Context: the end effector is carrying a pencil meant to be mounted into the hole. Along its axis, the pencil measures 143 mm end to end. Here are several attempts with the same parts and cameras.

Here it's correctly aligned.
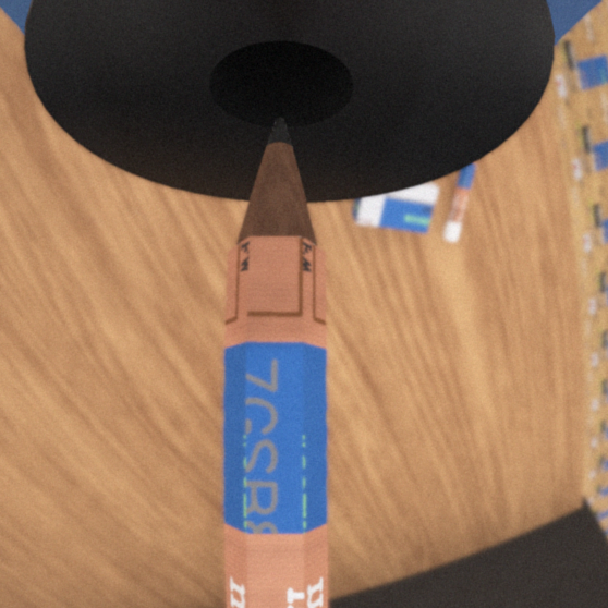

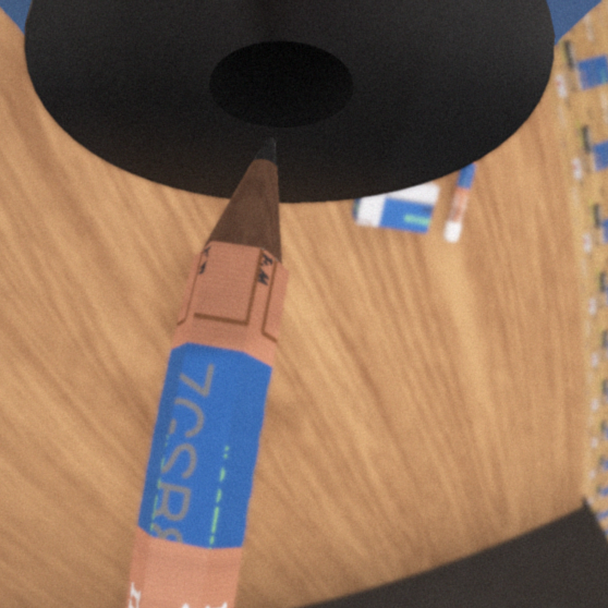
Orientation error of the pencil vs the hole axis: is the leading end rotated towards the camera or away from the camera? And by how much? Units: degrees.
6.4 degrees away
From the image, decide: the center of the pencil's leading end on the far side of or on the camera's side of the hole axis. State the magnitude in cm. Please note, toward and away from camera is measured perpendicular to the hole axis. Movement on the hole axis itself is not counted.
0.20 cm to the far side
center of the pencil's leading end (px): [270, 140]
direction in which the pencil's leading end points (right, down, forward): [0.15, -0.94, 0.30]
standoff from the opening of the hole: 0.68 cm

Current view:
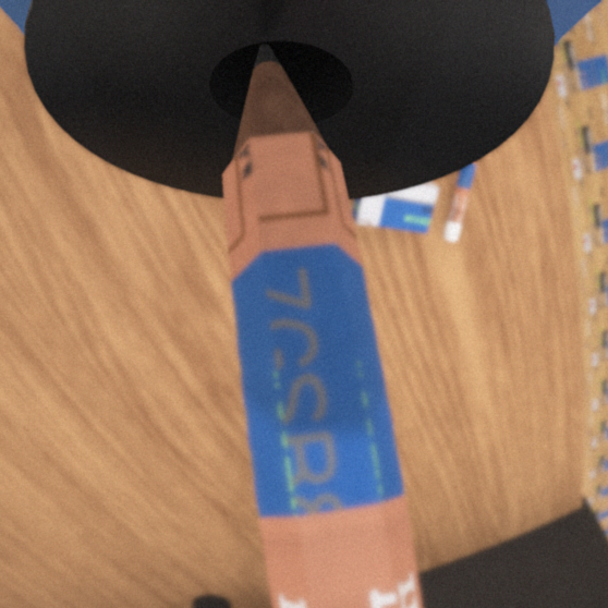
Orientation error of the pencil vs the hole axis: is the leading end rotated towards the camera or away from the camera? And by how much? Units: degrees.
8.3 degrees away
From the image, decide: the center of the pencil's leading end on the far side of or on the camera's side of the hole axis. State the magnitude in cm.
0.92 cm to the camera's side
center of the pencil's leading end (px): [264, 47]
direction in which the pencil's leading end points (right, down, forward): [-0.15, -0.94, 0.31]
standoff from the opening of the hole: 0.12 cm

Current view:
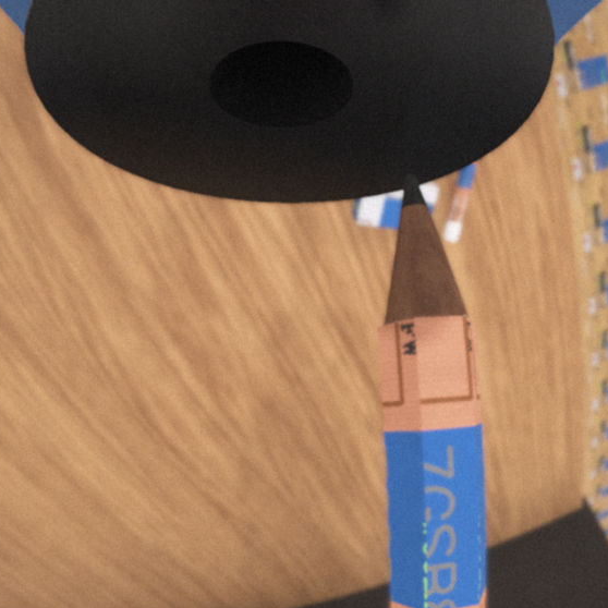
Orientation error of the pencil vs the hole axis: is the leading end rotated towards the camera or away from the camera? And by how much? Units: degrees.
1.0 degrees towards
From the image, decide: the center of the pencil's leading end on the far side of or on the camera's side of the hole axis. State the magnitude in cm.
0.02 cm to the camera's side
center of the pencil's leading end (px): [410, 175]
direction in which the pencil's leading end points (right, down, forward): [-0.05, -0.98, 0.17]
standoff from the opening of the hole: 1.35 cm
